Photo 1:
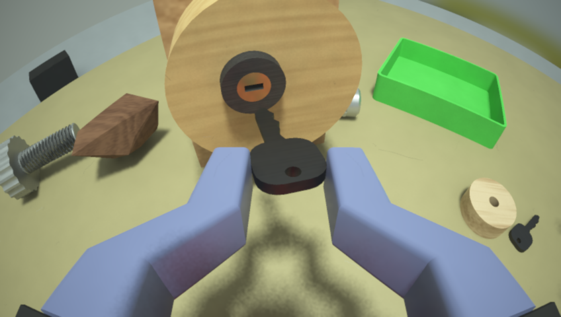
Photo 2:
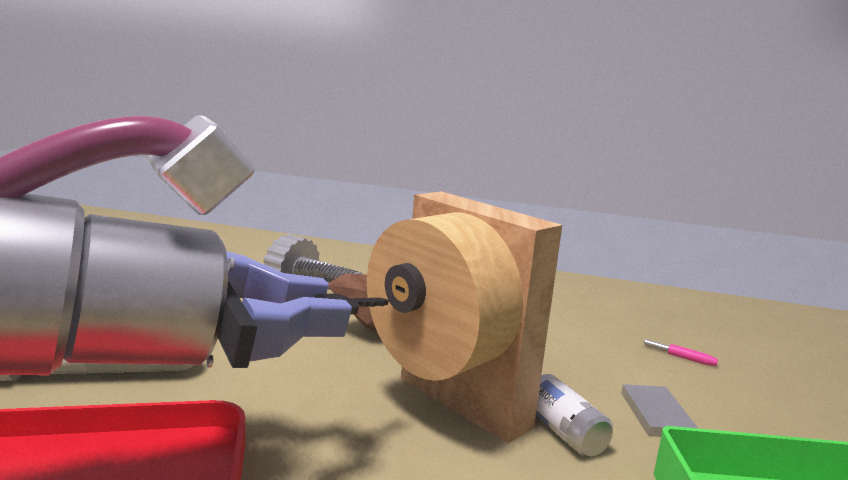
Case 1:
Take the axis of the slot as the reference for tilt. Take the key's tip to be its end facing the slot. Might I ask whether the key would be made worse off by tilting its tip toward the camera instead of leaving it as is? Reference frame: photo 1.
No
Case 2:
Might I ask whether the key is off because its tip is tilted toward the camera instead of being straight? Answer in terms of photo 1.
No
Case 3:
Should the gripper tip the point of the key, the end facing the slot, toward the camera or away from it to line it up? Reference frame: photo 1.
Toward the camera
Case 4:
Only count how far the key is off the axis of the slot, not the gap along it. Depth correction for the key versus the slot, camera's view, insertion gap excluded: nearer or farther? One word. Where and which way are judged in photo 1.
nearer
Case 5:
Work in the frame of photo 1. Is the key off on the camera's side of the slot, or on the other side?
the other side
